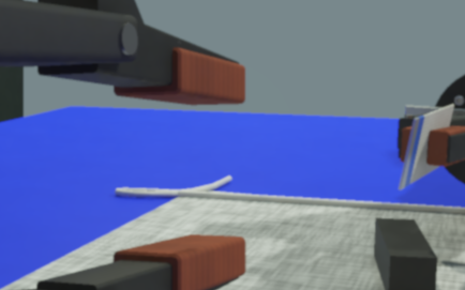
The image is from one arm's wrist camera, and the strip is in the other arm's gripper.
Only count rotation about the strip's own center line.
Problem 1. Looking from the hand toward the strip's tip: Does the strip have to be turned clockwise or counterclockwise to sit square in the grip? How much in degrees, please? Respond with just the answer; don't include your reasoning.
Clockwise, 10 degrees
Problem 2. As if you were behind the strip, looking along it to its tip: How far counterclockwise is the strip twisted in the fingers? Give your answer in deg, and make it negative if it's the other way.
10
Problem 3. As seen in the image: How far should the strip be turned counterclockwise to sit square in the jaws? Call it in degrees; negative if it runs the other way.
10
